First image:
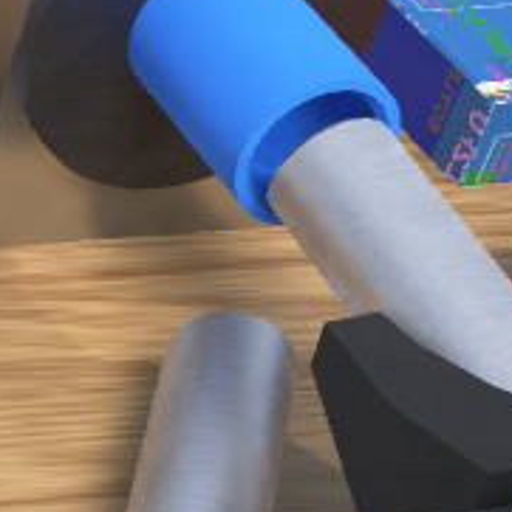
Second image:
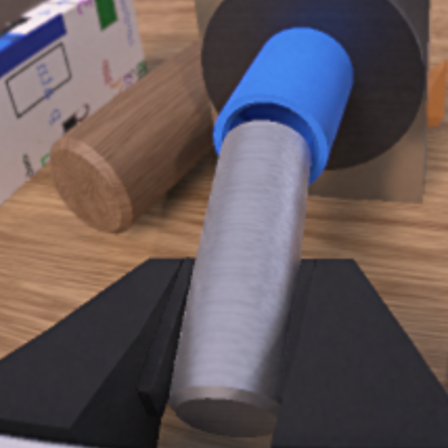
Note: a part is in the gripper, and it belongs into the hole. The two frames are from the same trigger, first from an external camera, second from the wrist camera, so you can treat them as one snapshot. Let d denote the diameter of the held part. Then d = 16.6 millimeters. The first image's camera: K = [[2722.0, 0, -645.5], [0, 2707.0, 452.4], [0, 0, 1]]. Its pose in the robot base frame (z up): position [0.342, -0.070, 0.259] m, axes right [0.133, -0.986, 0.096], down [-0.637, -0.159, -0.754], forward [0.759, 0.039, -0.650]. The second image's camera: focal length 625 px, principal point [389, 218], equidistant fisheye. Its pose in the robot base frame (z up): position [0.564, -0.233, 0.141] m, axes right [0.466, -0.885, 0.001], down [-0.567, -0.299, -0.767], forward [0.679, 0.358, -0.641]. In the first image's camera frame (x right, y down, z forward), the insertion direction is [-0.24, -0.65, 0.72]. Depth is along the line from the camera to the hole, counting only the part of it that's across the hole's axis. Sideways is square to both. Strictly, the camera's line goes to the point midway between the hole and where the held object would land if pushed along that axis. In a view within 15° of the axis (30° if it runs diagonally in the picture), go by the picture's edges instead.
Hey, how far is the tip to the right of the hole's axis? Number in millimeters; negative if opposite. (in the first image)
0.0

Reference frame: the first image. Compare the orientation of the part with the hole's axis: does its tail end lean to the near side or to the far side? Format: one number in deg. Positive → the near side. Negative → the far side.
-12
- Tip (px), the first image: [323, 160]
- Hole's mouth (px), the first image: [317, 153]
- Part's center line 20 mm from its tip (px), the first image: [412, 276]
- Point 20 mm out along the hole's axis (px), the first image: [400, 248]
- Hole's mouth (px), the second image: [269, 145]
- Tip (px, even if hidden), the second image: [266, 150]
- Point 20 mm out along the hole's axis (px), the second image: [238, 214]
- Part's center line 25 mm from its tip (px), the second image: [248, 261]
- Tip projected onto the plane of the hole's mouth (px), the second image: [269, 145]
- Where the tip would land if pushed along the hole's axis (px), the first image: [317, 153]
